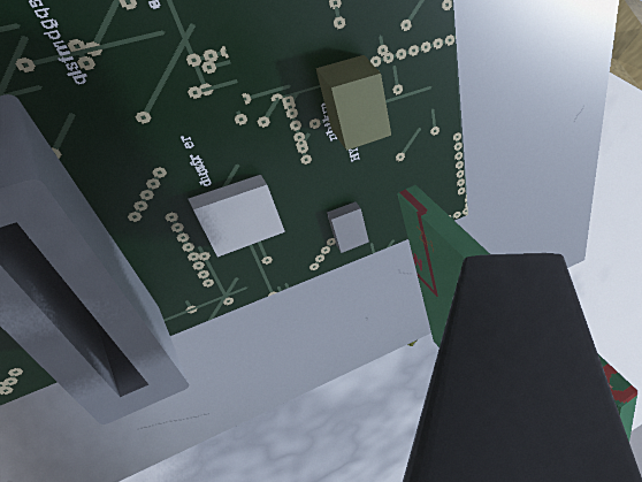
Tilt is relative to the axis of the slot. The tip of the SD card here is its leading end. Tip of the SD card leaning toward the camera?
No
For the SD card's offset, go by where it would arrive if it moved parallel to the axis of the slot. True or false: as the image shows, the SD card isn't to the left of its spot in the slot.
True
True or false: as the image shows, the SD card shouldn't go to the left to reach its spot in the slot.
False
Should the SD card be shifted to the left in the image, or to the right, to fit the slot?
It should be shifted to the left.
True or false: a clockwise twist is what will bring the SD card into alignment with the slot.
True
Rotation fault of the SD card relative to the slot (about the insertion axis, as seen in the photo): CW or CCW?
CCW
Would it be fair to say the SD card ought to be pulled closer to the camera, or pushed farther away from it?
pulled
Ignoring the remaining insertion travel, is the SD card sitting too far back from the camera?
Yes.
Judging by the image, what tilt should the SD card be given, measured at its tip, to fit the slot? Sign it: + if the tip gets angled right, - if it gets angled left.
5°
